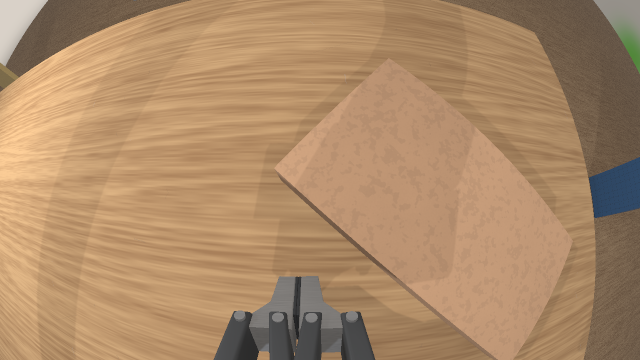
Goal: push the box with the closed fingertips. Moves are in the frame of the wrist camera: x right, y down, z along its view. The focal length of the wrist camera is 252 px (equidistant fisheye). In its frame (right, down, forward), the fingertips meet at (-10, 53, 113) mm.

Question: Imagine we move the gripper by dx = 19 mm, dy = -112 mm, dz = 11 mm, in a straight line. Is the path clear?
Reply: No.
